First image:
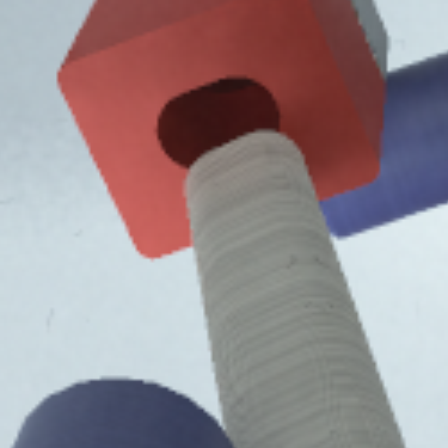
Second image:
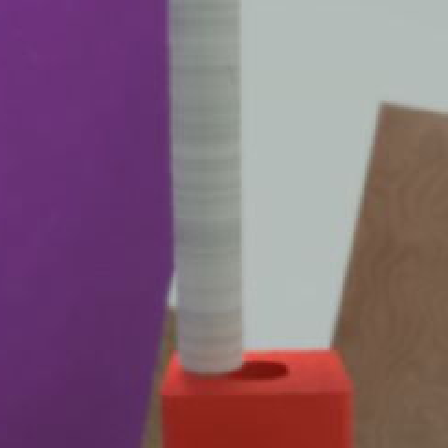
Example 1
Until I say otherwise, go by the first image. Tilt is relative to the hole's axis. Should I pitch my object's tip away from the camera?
No.
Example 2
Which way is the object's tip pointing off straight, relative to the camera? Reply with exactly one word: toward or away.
away
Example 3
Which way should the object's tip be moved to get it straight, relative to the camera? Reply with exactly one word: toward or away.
toward
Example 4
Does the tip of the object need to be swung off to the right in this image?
Yes.
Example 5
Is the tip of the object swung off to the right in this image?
No.
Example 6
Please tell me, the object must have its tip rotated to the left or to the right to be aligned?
To the right.
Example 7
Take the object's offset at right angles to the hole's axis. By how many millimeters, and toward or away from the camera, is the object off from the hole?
3.0 mm away from the camera.
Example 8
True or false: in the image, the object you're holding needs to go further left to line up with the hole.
True
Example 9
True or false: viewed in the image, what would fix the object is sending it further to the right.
False
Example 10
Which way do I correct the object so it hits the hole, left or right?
left
